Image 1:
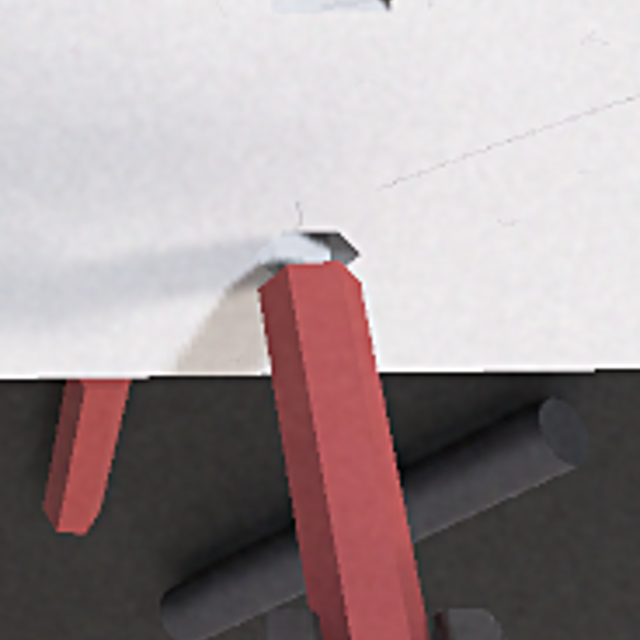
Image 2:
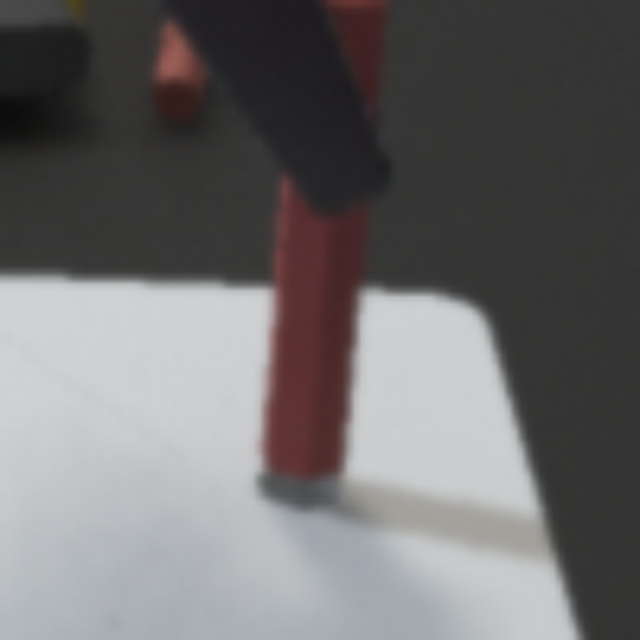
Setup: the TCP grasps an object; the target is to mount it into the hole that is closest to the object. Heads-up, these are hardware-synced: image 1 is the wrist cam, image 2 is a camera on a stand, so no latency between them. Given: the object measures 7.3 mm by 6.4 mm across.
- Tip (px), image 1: (309, 284)
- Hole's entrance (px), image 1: (307, 255)
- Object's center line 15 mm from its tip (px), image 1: (344, 482)
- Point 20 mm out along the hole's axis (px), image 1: (325, 519)
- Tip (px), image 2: (302, 462)
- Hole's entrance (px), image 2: (300, 488)
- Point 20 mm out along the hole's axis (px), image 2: (320, 268)
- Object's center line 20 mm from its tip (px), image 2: (322, 231)
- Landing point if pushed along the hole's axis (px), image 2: (300, 488)
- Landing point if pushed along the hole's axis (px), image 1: (307, 255)
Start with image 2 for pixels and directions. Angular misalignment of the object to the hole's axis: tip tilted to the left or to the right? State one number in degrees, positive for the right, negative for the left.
0.3
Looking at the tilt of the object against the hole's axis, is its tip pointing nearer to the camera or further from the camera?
Nearer
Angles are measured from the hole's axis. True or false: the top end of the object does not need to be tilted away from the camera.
True
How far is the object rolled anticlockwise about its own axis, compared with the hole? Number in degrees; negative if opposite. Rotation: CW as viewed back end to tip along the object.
-1.9
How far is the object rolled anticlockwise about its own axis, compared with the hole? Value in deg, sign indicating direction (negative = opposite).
-1.9
